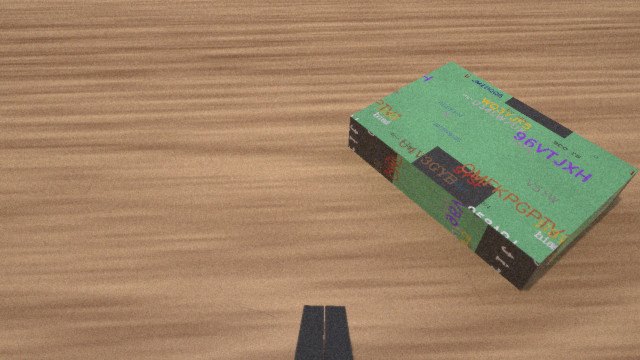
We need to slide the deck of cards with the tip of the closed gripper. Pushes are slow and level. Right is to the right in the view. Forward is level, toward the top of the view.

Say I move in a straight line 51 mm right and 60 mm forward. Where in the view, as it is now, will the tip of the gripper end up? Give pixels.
(467, 171)

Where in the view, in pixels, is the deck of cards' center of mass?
(480, 157)

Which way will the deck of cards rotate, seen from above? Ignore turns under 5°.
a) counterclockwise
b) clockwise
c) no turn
c

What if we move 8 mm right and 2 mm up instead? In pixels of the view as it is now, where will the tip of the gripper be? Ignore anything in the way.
(354, 341)

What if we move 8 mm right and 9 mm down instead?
(351, 356)

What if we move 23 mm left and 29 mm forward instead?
(246, 248)
